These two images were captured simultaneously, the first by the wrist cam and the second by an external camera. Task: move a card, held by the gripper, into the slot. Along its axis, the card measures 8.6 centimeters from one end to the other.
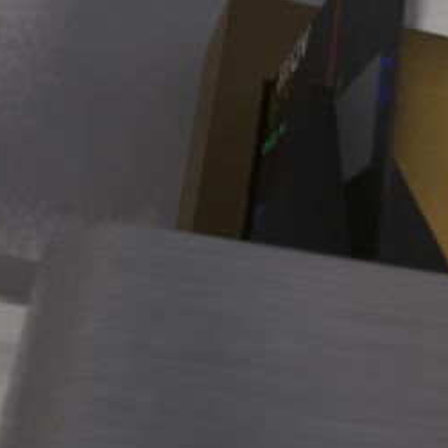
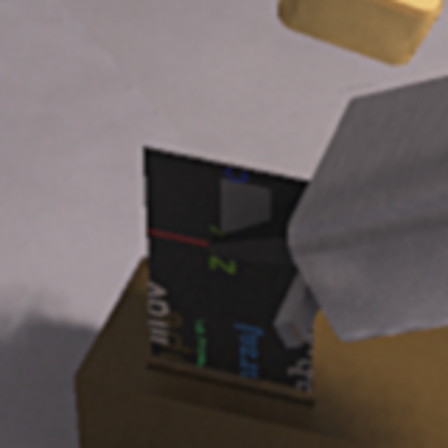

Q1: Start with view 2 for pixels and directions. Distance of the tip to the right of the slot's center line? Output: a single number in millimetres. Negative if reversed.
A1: +0.4
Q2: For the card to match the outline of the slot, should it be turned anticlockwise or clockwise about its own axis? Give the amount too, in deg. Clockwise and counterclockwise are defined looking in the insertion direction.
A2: 0°
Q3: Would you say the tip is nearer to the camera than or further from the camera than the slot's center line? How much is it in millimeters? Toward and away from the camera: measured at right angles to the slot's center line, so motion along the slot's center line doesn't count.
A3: Nearer, 0.2 mm
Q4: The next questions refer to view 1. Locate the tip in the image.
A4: (259, 196)
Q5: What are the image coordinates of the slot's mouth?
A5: (254, 199)
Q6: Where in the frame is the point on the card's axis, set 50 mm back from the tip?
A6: (321, 131)
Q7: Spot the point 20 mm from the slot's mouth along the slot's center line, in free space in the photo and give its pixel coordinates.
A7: (274, 178)
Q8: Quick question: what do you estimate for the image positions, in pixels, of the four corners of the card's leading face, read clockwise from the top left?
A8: (272, 84), (276, 85), (243, 319), (239, 318)
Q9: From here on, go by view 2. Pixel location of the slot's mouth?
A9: (230, 383)
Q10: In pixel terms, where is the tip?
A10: (231, 372)
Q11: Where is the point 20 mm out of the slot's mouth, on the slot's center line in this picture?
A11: (229, 338)
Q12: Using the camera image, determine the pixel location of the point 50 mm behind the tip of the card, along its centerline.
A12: (229, 255)
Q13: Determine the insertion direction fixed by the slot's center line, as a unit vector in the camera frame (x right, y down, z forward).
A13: [-0.01, 0.81, 0.58]
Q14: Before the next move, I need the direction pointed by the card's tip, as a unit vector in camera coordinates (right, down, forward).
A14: [-0.01, 0.81, 0.59]
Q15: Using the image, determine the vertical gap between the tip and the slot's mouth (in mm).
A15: 5.1 mm
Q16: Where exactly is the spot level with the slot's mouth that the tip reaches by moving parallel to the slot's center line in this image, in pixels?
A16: (231, 384)
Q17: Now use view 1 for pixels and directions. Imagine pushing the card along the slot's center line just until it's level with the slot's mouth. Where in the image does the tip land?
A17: (254, 200)
